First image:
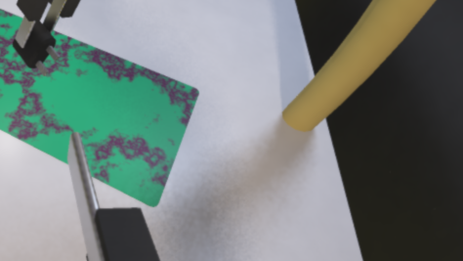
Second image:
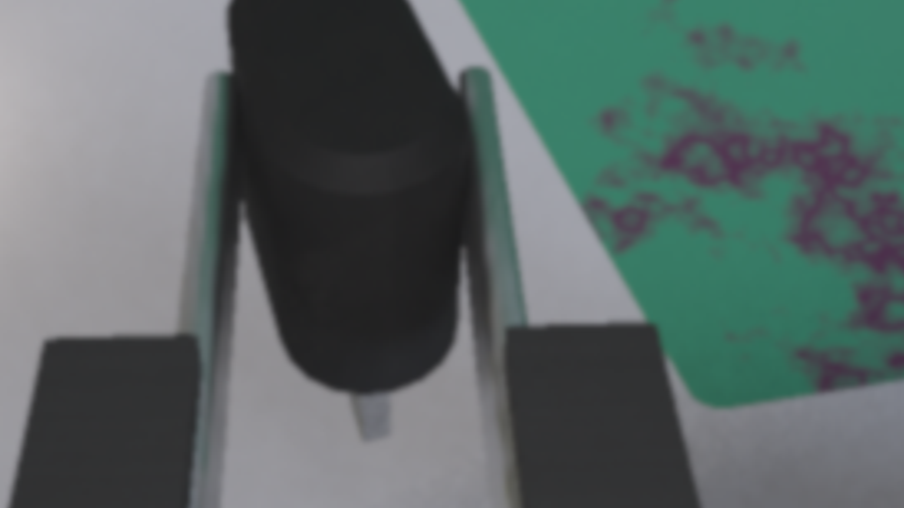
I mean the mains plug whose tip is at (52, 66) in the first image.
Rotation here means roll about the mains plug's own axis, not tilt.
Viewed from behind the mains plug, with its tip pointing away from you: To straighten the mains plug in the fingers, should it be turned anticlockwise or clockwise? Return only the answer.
Clockwise
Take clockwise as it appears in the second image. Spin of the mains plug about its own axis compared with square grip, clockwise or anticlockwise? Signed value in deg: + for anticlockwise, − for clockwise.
15
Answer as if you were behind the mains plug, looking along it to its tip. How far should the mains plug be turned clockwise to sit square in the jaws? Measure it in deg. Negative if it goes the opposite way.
15
